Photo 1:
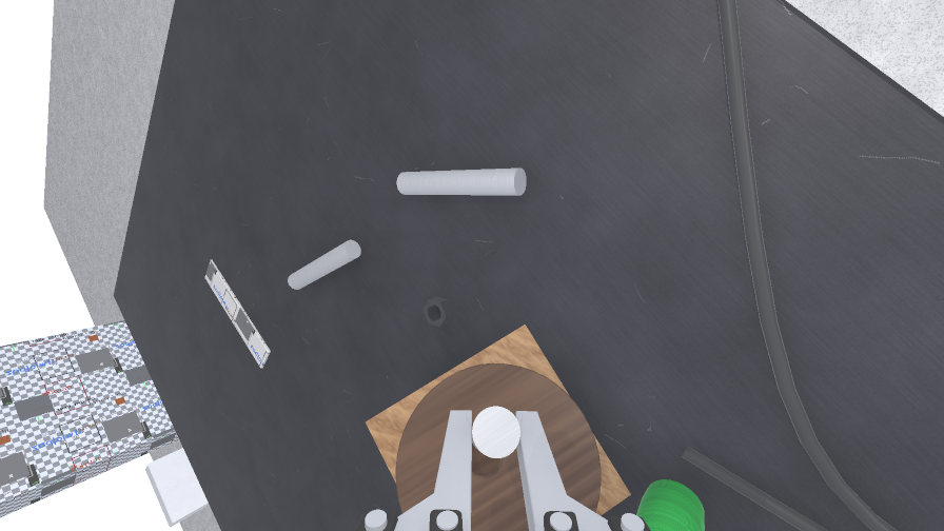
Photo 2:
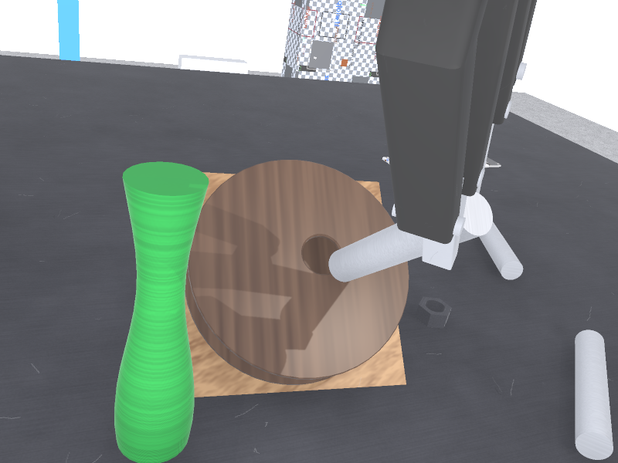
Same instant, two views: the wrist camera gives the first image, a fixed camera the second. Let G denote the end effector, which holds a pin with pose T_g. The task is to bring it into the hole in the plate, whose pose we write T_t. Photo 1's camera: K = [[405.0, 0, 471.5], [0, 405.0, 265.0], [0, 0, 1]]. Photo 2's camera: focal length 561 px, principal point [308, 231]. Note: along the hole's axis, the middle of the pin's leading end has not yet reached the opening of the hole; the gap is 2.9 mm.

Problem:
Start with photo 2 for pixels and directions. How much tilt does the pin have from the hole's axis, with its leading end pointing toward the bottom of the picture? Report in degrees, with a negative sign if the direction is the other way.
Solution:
-5
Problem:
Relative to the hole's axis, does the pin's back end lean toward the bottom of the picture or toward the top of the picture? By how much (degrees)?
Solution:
down, 5°
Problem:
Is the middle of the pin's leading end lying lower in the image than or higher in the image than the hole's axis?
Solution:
lower
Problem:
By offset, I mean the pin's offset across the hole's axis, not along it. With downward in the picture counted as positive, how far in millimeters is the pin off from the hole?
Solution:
+5.3 mm
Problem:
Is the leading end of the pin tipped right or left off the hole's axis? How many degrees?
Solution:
left, 9°
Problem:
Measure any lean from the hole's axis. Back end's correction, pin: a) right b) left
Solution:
b
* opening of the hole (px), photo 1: [483, 457]
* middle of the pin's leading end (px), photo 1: [485, 436]
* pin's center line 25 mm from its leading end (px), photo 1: [488, 435]
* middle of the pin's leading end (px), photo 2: [343, 265]
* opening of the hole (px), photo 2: [322, 254]
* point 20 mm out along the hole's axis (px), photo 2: [337, 238]
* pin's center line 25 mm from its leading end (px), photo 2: [374, 253]
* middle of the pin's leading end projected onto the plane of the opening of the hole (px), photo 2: [340, 267]
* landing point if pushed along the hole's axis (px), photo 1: [485, 434]
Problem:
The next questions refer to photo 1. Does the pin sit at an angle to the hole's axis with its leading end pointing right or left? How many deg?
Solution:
0°
